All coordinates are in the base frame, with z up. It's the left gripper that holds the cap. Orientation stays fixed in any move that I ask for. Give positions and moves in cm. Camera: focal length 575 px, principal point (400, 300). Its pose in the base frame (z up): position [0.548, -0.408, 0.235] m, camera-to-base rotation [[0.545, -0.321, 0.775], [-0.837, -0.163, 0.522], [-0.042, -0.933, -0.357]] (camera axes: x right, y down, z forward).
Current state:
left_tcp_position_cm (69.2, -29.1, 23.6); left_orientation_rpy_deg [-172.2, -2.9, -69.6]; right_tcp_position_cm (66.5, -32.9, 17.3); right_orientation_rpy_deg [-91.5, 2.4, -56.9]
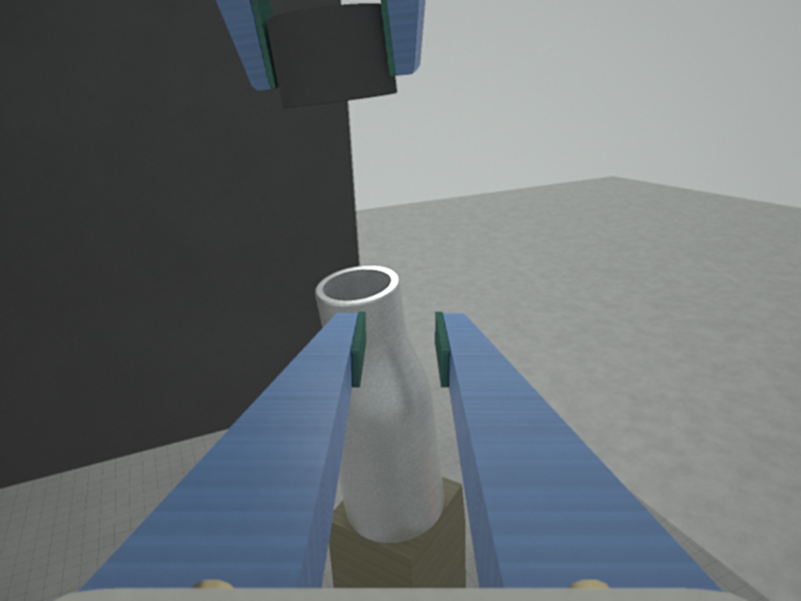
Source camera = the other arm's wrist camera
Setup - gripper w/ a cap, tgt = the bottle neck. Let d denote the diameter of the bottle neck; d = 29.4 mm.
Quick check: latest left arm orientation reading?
[-172.2, -2.9, -69.6]
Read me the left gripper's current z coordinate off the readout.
23.6 cm
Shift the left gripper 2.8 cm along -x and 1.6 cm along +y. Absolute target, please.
(66.4, -27.5, 23.6)
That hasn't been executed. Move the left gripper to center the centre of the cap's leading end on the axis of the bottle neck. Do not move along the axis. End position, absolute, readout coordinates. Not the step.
(68.6, -29.0, 23.5)
